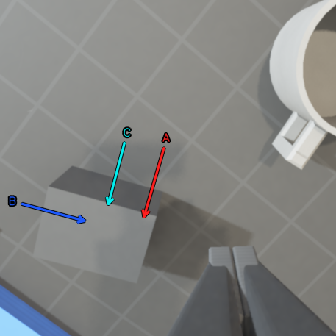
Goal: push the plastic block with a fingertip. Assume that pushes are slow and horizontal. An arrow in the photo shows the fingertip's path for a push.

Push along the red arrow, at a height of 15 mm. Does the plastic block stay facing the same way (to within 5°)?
No.
